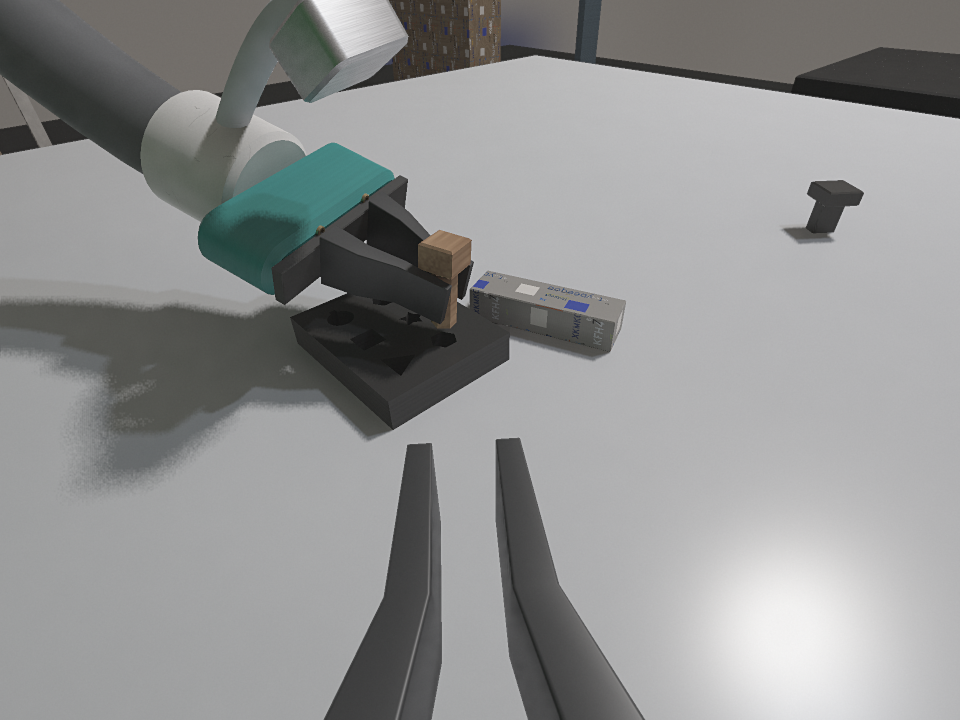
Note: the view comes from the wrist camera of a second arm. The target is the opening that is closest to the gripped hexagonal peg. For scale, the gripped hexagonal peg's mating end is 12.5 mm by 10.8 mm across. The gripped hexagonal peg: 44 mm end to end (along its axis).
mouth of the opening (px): [443, 339]
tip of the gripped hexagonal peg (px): [443, 322]
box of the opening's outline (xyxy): [431, 331, 456, 347]
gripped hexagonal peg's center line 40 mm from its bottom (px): [445, 248]
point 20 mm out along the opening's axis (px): [441, 305]
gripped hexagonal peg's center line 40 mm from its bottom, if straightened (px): [438, 248]
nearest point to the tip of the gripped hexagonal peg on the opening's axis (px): [442, 323]
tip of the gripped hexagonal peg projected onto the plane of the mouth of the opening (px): [444, 338]

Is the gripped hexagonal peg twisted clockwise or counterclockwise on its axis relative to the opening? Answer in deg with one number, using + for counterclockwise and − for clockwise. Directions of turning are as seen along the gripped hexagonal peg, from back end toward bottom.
20

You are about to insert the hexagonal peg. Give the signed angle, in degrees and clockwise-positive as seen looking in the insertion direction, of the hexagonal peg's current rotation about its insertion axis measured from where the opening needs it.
-20°

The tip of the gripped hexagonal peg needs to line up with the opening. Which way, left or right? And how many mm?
left, 0.7 mm

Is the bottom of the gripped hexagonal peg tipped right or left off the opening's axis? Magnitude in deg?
left, 4 degrees

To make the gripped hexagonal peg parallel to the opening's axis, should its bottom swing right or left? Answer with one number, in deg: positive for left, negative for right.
-4

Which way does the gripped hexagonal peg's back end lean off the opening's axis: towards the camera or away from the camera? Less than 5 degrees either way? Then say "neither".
neither
